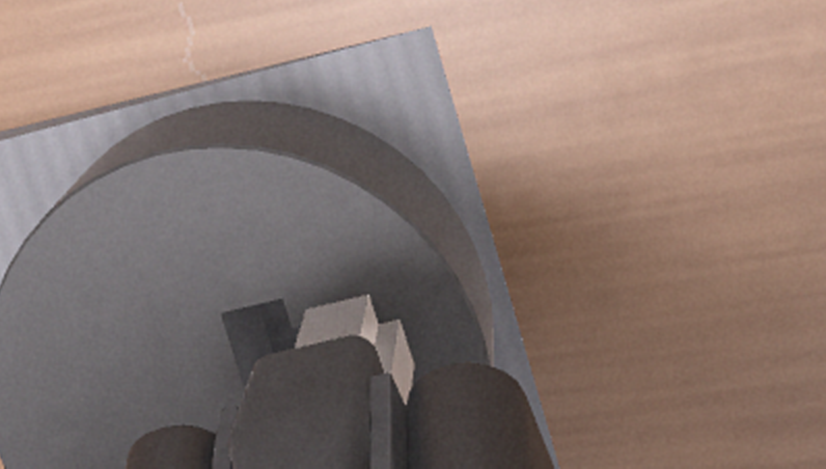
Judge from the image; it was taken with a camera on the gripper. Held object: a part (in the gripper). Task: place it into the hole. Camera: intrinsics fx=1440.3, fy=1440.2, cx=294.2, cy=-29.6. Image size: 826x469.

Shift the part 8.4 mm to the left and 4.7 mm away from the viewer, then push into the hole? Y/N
No. Swing the part's rear end 3° toward the viewer, pivoting on its tip. Then make that move, and push it straight in.
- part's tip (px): [354, 352]
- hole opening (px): [267, 358]
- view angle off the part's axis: 28°
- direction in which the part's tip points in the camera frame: [0.14, -0.21, 0.97]
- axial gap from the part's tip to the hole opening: 2.8 mm
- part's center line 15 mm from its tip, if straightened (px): [339, 423]
